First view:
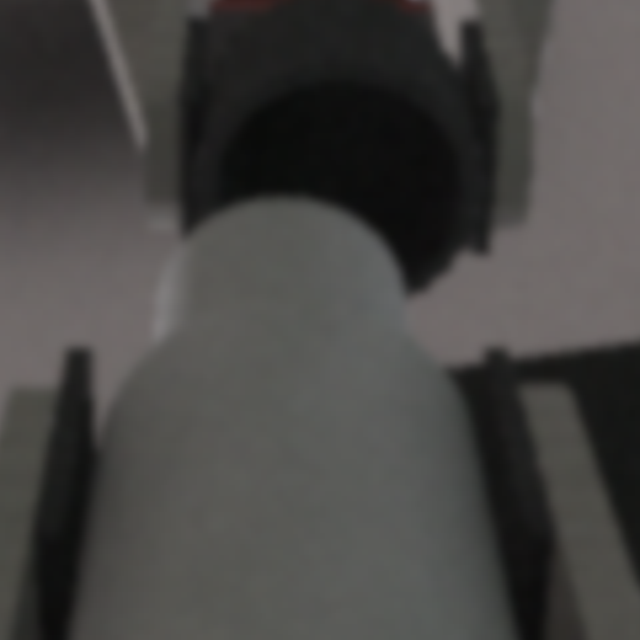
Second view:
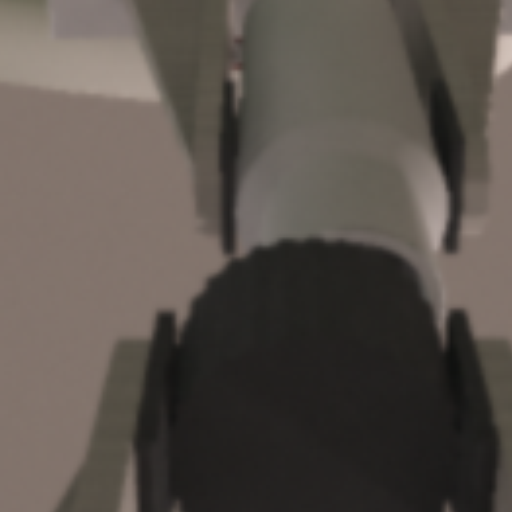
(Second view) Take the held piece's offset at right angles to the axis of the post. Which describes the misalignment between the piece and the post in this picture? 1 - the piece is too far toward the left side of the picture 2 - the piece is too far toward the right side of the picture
1

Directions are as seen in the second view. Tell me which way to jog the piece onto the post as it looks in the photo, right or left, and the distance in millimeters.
Right, 5.3 millimeters

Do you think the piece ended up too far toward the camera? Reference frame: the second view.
Yes

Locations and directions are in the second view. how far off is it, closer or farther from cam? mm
closer, 4.6 mm
